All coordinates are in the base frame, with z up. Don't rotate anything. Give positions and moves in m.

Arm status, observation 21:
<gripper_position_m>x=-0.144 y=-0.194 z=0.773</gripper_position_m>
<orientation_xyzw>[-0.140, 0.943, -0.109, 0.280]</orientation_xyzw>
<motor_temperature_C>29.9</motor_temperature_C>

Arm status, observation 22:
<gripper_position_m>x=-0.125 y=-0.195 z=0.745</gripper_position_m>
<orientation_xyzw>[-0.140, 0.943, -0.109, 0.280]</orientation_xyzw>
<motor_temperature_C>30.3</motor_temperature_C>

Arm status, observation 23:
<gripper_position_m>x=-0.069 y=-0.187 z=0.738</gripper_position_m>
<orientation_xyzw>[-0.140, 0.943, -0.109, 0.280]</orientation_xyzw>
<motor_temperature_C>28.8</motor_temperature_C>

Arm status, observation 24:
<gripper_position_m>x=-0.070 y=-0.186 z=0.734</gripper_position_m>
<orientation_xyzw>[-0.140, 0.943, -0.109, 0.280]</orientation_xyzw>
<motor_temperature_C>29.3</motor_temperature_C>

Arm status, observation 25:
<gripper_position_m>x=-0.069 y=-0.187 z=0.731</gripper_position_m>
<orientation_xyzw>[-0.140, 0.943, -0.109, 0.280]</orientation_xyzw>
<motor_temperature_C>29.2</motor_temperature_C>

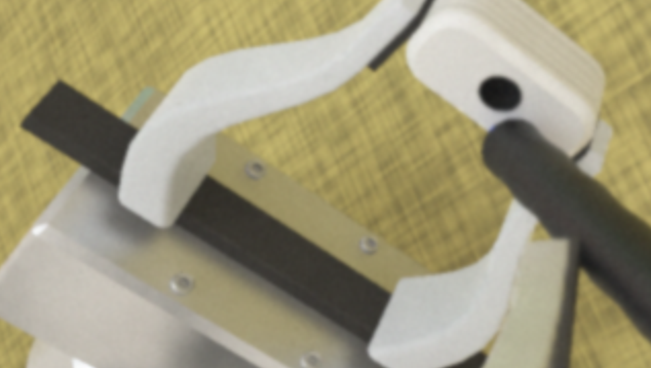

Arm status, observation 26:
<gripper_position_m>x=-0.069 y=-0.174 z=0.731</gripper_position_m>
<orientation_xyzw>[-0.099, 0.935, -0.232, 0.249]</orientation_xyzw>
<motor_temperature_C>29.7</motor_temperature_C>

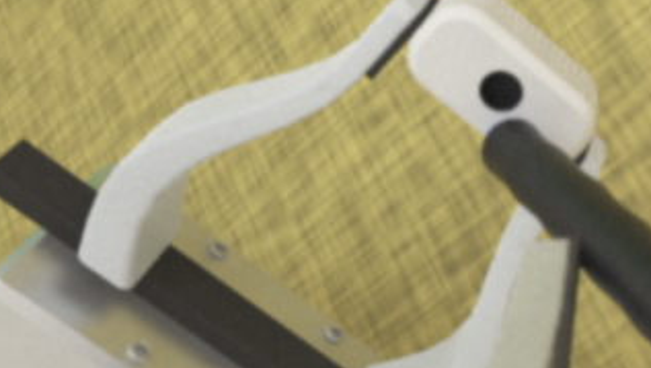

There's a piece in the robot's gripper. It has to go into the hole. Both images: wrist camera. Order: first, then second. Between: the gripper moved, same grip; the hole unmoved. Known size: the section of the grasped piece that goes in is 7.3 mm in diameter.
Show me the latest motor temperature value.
29.7 C
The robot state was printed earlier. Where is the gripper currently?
x=-0.069 y=-0.174 z=0.731
